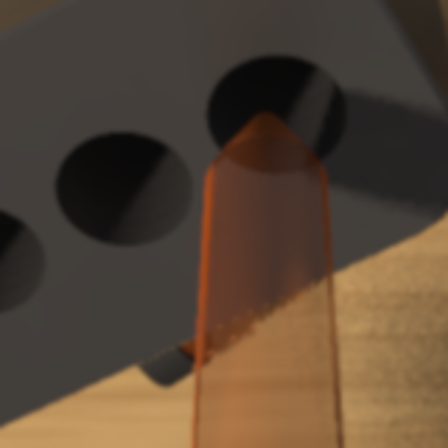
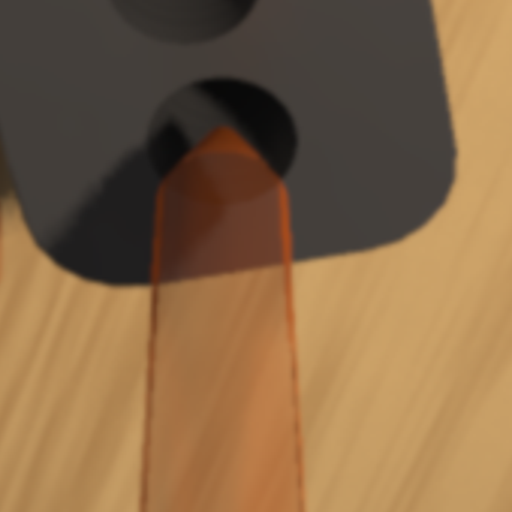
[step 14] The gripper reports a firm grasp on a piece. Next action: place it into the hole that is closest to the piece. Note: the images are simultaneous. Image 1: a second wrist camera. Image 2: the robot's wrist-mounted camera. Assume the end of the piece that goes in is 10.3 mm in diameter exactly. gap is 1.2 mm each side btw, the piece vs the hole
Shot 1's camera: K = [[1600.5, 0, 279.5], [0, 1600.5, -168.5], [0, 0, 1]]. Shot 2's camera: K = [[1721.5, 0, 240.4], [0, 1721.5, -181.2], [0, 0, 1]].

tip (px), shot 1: x=266, y=125
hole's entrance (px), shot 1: x=276, y=115
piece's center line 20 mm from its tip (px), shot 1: x=267, y=271
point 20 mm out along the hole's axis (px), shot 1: x=278, y=259
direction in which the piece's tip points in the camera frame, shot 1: [-0.01, -0.40, 0.92]
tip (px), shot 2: x=222, y=139
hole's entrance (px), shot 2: x=222, y=142
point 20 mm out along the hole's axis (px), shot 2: x=222, y=298
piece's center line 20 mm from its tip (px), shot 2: x=222, y=297
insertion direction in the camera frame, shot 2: [-0.01, -0.40, 0.92]
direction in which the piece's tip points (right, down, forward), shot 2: [-0.01, -0.40, 0.92]
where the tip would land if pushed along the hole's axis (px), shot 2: x=222, y=132
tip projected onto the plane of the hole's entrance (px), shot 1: x=266, y=118
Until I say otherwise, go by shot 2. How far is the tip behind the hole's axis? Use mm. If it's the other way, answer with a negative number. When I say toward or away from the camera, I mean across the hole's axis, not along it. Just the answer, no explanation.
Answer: -1.0
